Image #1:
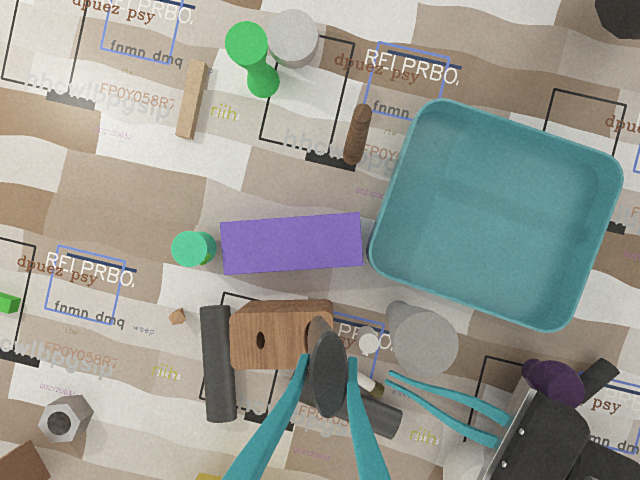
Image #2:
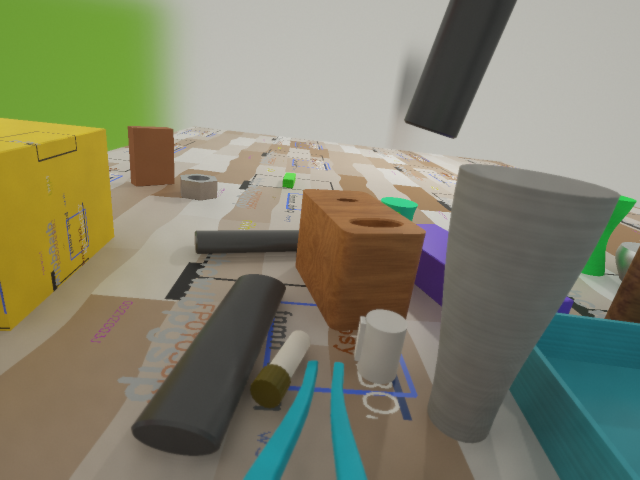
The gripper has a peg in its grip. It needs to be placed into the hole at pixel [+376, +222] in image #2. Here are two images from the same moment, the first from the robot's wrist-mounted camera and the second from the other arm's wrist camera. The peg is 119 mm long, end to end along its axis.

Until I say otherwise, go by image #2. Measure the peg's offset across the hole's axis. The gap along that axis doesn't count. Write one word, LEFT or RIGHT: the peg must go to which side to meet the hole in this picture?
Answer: LEFT

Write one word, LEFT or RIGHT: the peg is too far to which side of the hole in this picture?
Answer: RIGHT

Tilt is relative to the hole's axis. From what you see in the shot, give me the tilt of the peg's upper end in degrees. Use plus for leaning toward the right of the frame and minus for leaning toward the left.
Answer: 11°

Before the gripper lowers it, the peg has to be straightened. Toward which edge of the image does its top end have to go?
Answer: Left

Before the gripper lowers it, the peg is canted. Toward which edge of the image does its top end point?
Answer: Right
